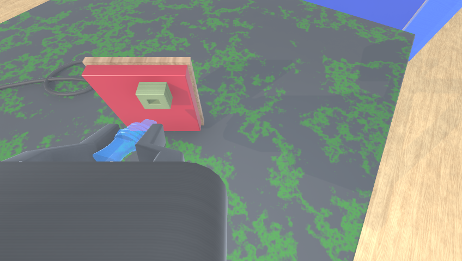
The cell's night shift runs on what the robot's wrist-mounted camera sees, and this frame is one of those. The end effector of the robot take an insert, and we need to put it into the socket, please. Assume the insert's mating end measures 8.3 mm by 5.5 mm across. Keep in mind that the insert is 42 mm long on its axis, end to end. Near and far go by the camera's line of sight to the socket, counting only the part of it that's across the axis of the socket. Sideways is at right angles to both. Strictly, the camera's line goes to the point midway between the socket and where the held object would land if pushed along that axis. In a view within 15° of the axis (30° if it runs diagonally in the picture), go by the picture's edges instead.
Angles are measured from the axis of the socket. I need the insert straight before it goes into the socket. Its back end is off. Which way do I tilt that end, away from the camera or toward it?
Away from the camera.
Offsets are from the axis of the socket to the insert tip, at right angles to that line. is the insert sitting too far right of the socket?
yes
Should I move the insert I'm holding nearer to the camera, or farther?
I should move it nearer.
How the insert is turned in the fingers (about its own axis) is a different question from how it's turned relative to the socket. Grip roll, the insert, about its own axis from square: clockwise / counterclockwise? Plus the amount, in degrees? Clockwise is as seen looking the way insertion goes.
Hard to tell from this view: somewhere between 31° clockwise and 4° counterclockwise. I'd look again from closer, or from another side.
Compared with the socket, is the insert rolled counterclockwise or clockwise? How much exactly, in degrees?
Unclear from this view: probably between 15° clockwise and 21° counterclockwise. I'd look again from closer, or from another side.
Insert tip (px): [151, 123]
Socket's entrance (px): [153, 102]
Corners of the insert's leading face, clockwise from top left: [146, 118], [156, 121], [157, 127], [147, 125]
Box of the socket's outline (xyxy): [146, 99, 160, 104]
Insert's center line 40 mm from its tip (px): [107, 158]
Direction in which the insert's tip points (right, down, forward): [0.27, -0.51, 0.82]
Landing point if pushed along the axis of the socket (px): [155, 106]
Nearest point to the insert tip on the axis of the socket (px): [149, 119]
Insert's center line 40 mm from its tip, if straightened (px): [138, 179]
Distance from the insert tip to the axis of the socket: 4.8 mm
